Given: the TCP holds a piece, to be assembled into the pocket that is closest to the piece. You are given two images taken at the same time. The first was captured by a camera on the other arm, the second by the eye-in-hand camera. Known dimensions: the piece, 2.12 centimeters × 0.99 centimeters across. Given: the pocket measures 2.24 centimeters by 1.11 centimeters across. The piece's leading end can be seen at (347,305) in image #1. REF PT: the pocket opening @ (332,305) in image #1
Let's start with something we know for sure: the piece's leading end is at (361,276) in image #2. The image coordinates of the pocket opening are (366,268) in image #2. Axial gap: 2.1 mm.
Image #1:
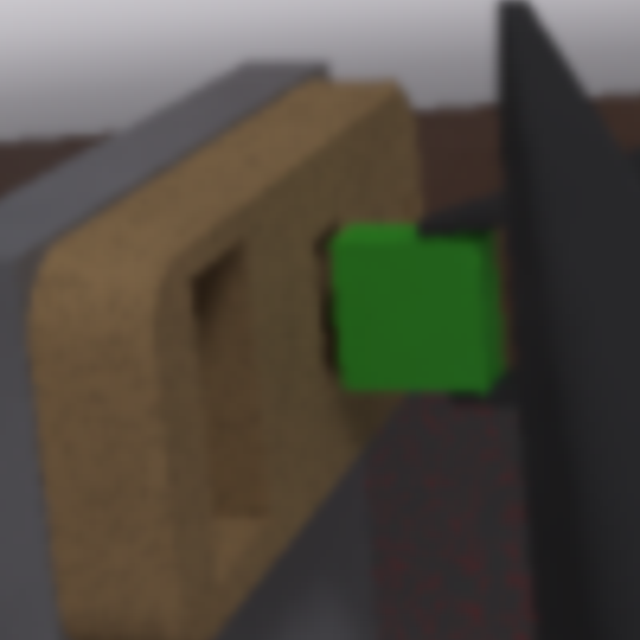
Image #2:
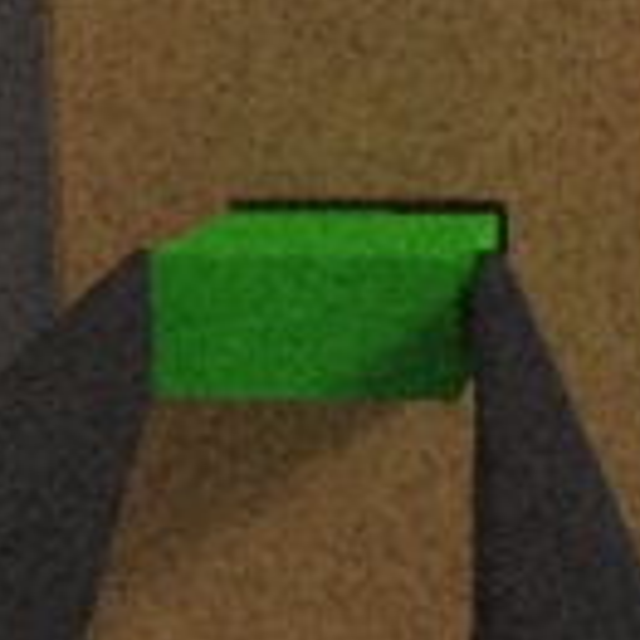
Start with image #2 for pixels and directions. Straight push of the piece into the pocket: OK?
Yes. It's lined up and straight, so push it straight in.
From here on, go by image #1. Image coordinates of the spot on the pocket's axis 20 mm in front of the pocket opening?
(469,307)
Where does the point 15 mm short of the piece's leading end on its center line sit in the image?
(449,306)
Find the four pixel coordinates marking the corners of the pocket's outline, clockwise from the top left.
(313,240), (338,218), (350,368), (326,394)
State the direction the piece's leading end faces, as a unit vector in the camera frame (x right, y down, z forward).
[-0.96, 0.02, 0.28]
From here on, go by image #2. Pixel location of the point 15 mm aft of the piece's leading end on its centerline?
(321,311)
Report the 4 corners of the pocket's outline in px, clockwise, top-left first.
(226,197), (506,199), (507,339), (231,335)
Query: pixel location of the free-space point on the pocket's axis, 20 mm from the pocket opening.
(312,315)
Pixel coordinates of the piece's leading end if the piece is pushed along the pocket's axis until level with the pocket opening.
(366,272)
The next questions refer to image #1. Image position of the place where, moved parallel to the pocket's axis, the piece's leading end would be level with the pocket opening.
(333,305)
